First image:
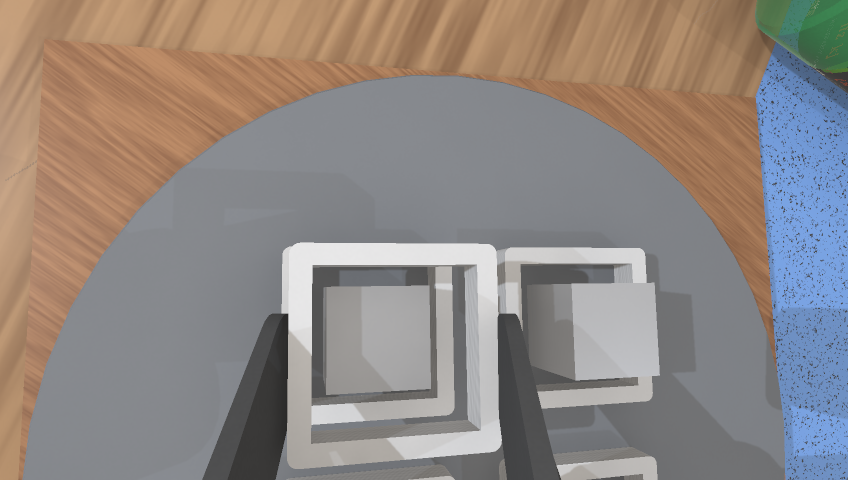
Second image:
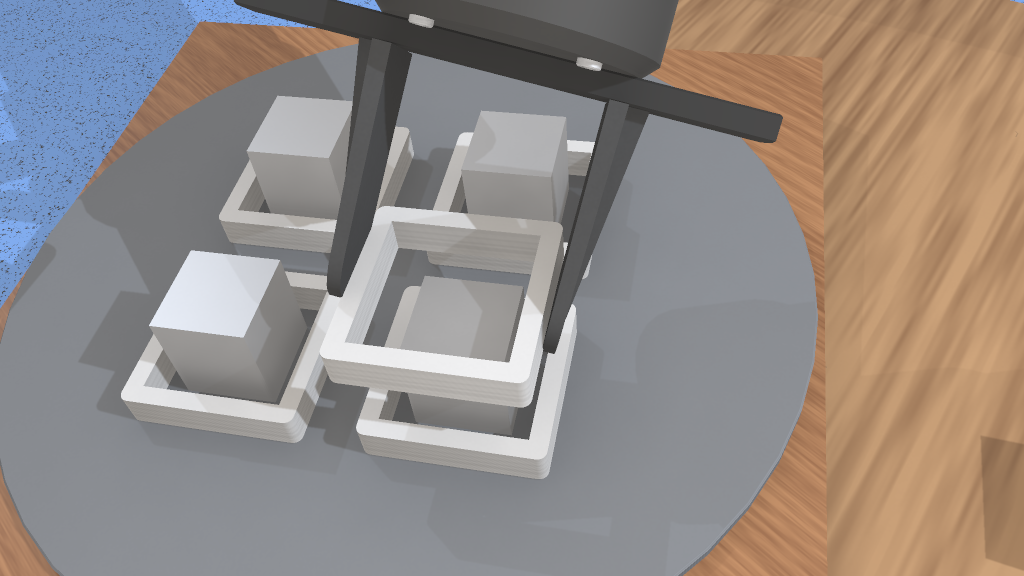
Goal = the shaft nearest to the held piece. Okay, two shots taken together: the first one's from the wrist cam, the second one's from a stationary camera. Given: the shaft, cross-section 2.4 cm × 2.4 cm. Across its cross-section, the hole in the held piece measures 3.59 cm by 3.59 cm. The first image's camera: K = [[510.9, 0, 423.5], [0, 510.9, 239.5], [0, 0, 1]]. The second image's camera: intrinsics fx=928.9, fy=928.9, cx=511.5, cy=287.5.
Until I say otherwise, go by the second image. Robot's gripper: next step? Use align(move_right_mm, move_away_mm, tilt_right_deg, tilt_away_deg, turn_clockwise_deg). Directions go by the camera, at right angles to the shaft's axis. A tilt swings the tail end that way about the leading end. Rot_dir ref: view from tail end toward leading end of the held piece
align(1.9, -2.5, 0, 0, 0)
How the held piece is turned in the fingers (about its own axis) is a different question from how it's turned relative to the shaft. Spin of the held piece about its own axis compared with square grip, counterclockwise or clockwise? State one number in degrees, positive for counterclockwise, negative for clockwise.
1
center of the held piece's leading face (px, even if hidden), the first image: [391, 345]
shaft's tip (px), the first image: [379, 338]
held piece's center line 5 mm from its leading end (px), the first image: [394, 347]
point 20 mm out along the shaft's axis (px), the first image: [393, 348]
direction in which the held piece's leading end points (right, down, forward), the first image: [-0.22, 0.10, 0.97]
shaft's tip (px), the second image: [461, 320]
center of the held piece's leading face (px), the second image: [451, 313]
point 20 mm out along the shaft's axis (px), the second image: [450, 262]
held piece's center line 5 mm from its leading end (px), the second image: [448, 299]
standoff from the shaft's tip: 0.4 mm
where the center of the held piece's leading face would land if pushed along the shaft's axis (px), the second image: [451, 314]
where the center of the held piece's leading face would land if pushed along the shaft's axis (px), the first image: [391, 344]
